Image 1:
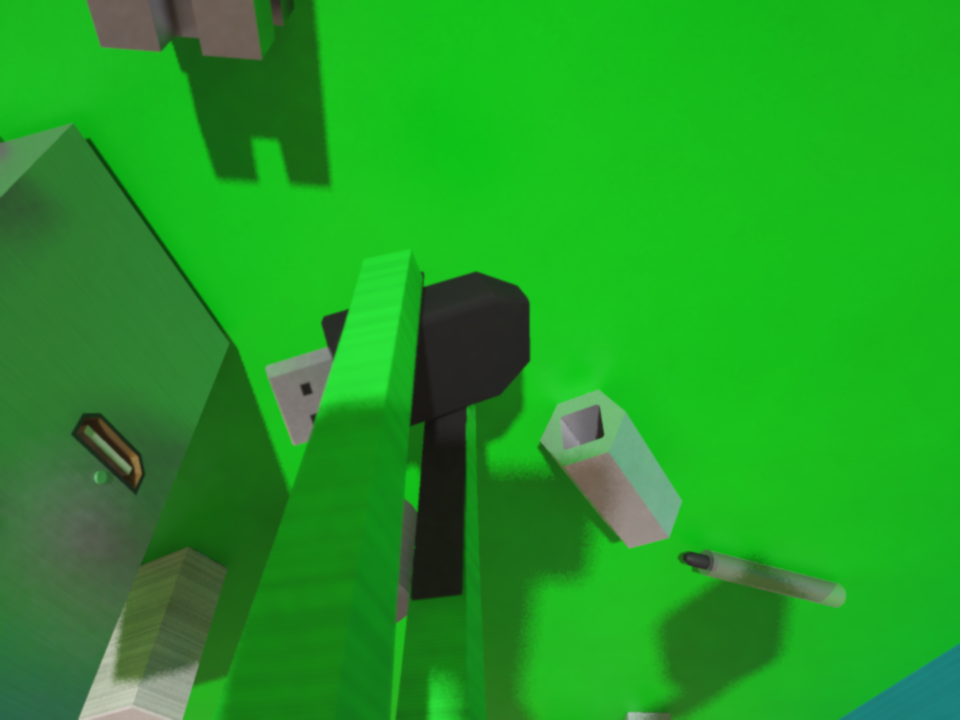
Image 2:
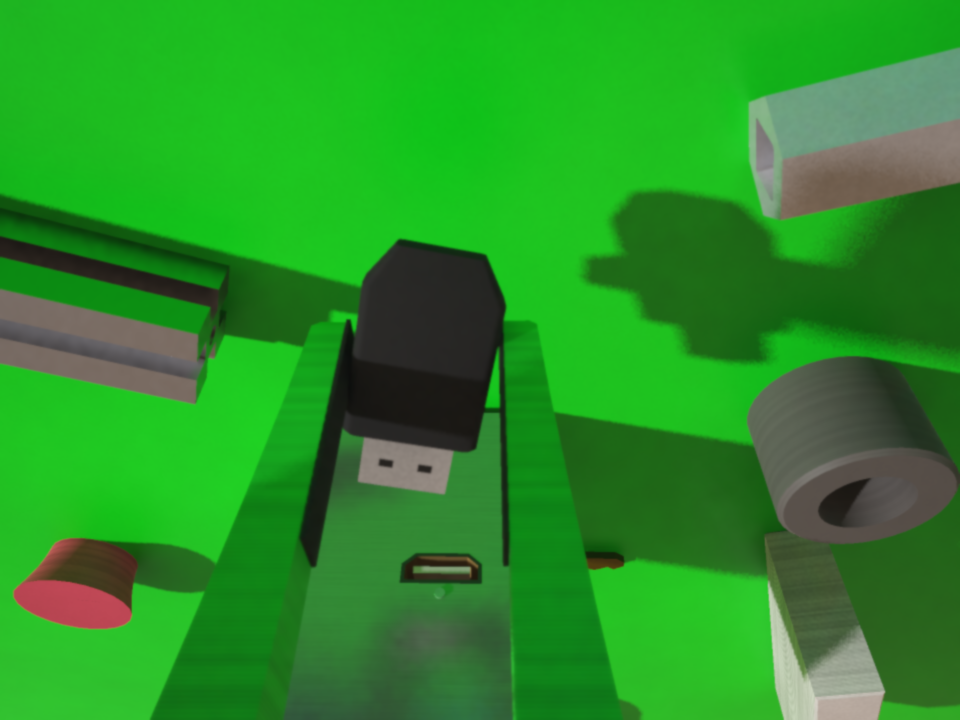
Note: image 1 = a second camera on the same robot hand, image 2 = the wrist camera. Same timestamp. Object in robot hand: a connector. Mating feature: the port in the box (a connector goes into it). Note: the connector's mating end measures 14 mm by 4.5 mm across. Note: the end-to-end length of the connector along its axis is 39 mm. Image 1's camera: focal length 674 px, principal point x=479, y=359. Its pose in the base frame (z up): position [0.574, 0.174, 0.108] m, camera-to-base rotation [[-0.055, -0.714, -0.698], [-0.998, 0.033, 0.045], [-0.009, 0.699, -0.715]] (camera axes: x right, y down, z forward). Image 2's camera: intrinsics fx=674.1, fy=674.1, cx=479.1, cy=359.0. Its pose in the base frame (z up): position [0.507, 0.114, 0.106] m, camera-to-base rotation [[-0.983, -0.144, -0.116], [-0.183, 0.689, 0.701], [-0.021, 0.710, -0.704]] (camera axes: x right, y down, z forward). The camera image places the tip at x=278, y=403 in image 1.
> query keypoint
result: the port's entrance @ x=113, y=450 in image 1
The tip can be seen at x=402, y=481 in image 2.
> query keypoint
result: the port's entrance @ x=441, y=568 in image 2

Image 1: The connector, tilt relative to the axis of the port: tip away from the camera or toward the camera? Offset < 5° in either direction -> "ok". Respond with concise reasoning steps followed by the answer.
If it were straight, the connector would be seen about 62° from end-on
It's seen about 88° from end-on
Its tail end leans 88 - 62 = 26° away from the camera, so its tip points toward the camera
Answer: toward
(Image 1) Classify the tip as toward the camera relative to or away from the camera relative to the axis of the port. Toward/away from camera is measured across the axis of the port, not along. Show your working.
Image 1: tip at x=278, y=403, port at x=113, y=450
Image 2: tip at x=402, y=481, port at x=441, y=568
Let g be the gap along the axis, d the offset away from image 1's camera, and s the offset downward in image 1
s ≈ -2.5 mm
In image 1 it looks 21.2 mm out along the axis: 0.77 g + 0.64 d + 0.01 s = 21.2
In image 2 it looks -4.7 mm across the axis (right is positive): 0.81 d + 0.58 s = -4.7
Solving: g = 30.9 mm, d = -4.0 mm
Answer: toward
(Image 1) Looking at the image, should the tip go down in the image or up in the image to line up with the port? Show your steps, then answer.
Tip at x=278, y=403, port at x=113, y=450
Gap along the axis ≈ 30.9 mm
Pushed straight in, it lands at x=91, y=436
Its miss has a component of 16.5 px up in the image
Scale that way ≈ 6.49 px/mm
Offset = 16.5 / 6.49 = 2.5 mm
Answer: down
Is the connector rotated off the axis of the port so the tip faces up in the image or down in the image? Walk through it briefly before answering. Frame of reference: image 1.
Tip at x=278, y=403
30 mm back along its center line: x=471, y=341
If it were straight, that would be at x=481, y=367
The difference has a component of 30.8 px up in the image
At about 6.92 px/mm, that's 30.8 / 6.92 = 4.5 mm
Its tail end leans asin(4.5 / 30) = 9° that way, so its tip points down in the image
Answer: down
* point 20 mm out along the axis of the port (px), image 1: x=227, y=430
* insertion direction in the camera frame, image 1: [-0.97, 0.17, 0.18]
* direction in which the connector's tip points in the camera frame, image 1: [-0.92, 0.30, -0.26]
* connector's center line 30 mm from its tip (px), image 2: x=432, y=308
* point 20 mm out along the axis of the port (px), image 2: x=435, y=512
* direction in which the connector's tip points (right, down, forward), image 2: [-0.19, 0.92, 0.35]
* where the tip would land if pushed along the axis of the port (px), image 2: x=417, y=572
